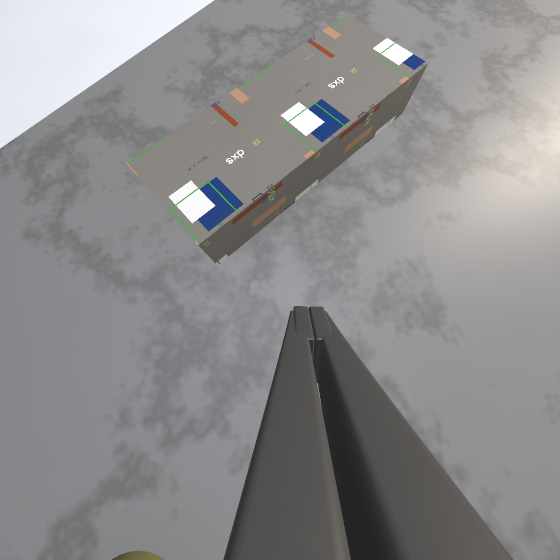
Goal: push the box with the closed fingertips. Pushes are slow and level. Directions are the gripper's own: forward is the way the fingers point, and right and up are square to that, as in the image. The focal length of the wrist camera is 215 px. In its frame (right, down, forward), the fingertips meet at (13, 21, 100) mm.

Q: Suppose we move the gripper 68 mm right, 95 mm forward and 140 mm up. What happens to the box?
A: It slides, and turns counterclockwise by about 10° (seen from above).
